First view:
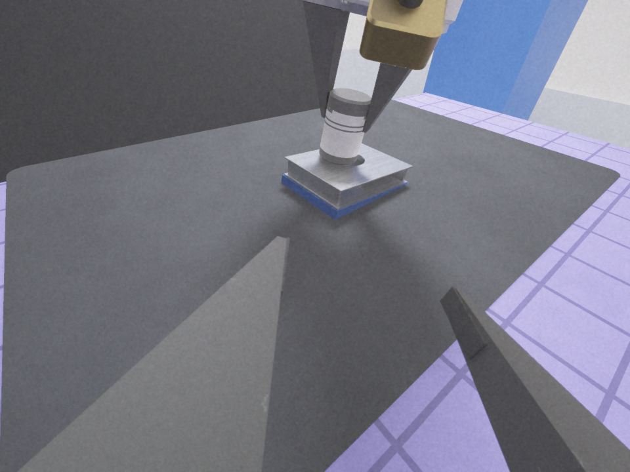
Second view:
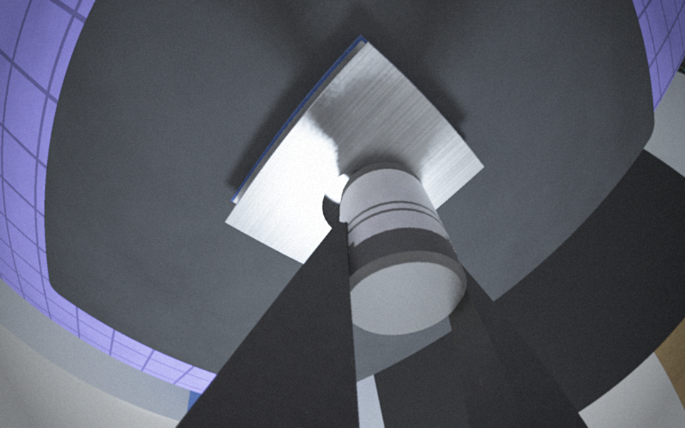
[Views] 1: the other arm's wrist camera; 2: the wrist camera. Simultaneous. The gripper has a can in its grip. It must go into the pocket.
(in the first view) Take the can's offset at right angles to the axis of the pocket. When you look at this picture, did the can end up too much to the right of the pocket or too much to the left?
left
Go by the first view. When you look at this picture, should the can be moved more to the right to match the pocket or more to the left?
right
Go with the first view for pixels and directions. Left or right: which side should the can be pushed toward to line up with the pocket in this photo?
right
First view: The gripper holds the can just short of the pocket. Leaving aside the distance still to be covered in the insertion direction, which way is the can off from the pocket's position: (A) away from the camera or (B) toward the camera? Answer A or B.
B
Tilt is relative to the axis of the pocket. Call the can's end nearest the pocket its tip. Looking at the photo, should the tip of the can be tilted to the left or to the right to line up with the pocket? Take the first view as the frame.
To the right.
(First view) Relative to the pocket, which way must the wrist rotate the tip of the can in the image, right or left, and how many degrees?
Right, 4 degrees
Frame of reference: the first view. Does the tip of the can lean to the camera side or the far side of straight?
It leans to the far side, by 4°.
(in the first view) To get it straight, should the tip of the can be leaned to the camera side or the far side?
Lean it 4° to the camera side.
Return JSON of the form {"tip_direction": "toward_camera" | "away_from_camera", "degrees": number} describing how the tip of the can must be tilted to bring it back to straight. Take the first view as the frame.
{"tip_direction": "toward_camera", "degrees": 4}
